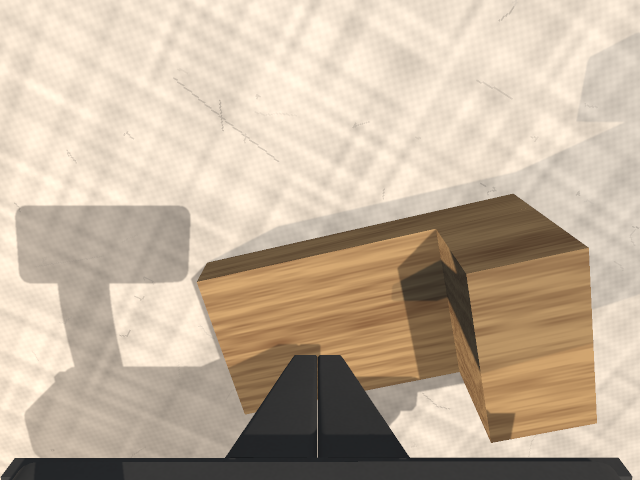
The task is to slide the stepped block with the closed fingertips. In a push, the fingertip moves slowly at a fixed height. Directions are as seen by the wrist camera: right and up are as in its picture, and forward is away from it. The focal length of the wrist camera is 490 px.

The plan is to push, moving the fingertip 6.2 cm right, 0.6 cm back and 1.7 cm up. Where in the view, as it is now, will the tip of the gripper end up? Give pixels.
(530, 309)

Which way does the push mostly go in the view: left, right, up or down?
right

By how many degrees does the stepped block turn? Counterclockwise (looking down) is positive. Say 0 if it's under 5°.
0
